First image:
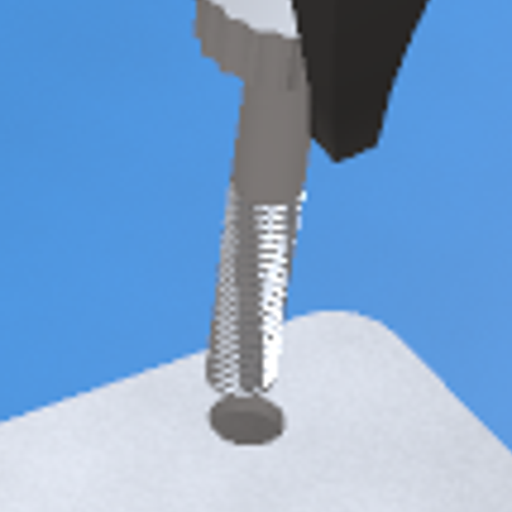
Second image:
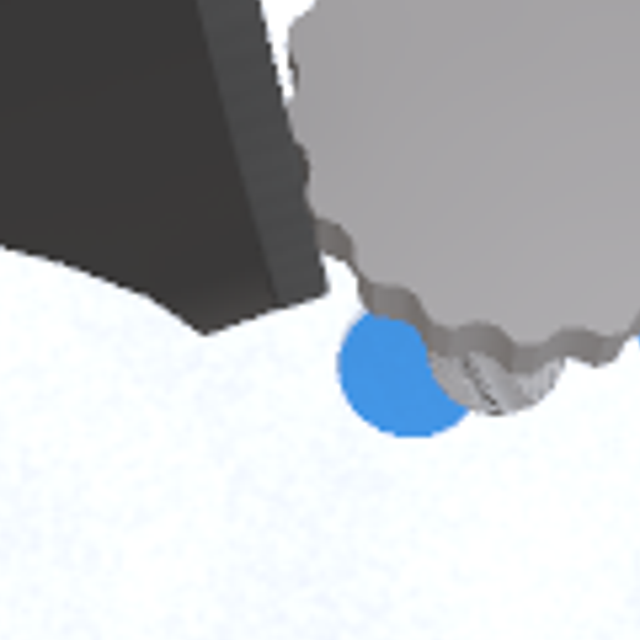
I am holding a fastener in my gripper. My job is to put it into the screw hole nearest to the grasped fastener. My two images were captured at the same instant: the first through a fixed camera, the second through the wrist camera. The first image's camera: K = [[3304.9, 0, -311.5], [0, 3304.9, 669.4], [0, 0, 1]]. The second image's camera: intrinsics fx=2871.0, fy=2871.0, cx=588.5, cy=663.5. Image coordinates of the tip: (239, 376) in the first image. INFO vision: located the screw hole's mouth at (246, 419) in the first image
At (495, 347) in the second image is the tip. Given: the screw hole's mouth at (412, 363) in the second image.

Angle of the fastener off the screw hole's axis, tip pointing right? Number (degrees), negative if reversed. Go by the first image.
0
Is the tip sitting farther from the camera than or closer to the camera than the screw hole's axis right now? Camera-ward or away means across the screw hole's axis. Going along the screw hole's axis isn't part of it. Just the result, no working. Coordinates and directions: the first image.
Farther
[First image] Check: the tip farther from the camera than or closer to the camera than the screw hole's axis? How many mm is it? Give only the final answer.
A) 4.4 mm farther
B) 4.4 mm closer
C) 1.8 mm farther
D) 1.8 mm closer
A
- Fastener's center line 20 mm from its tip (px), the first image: (259, 237)
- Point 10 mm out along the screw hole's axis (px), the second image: (412, 330)
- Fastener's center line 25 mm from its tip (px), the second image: (511, 251)
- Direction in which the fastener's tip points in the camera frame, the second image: [-0.06, 0.07, 1.00]
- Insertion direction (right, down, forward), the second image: [-0.06, 0.07, 1.00]
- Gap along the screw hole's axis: 2.3 mm
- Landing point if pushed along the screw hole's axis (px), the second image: (494, 355)
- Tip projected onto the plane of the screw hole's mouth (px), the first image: (236, 391)
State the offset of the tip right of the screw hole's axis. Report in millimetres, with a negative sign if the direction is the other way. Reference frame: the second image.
4.6
